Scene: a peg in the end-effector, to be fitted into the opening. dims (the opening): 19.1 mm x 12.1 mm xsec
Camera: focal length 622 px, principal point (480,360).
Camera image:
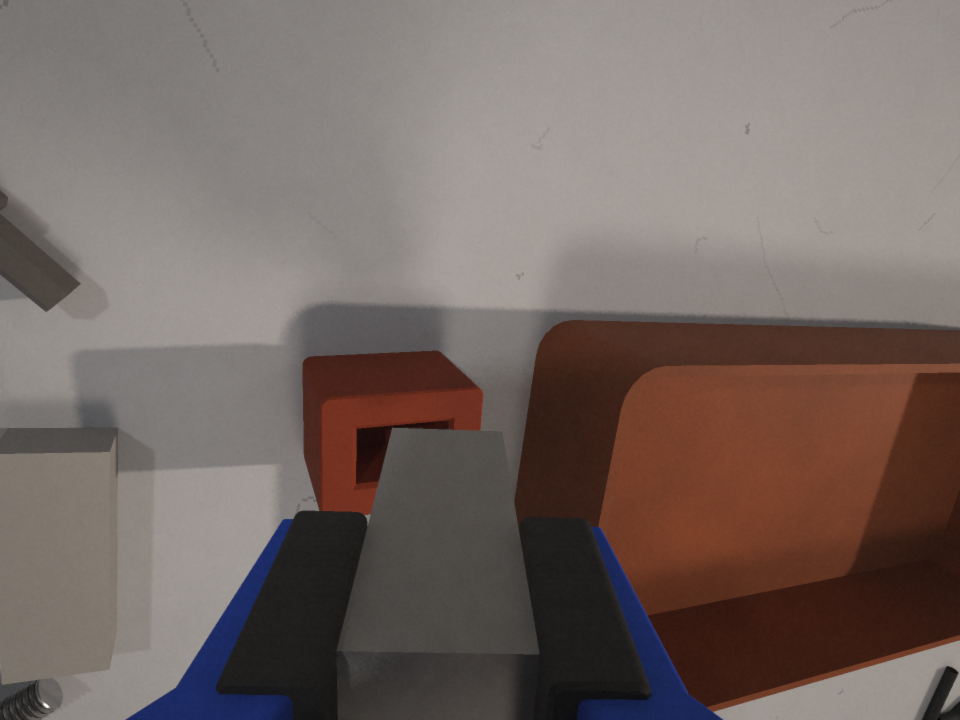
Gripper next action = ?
Swing the peg's tail end 20° right, pivoting on its tip. Move the peg 2.3 mm left and 7.8 mm toward the bottom of the picture. Then guide it straight in.
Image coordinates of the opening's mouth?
(404,453)
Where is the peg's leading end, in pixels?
(446,460)
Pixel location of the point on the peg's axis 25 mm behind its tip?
(443,545)
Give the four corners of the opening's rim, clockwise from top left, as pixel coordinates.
(357,430), (450,421), (446,474), (356,486)
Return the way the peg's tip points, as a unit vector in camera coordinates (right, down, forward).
[-0.03, -0.30, 0.95]
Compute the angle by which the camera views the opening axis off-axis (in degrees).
31
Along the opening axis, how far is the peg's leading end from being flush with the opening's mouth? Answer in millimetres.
19.8 mm
